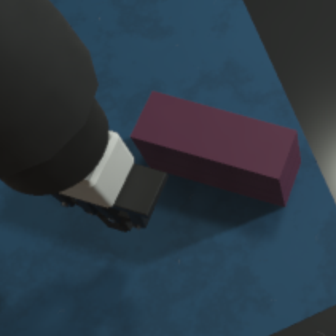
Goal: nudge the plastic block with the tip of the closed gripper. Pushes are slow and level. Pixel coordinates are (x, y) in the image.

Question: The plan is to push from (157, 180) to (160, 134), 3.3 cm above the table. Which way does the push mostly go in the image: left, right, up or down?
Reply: up

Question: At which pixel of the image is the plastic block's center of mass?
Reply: (219, 150)

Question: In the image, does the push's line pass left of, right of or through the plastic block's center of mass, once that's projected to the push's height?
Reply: Left of it

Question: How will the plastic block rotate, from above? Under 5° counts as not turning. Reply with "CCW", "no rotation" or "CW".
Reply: CW
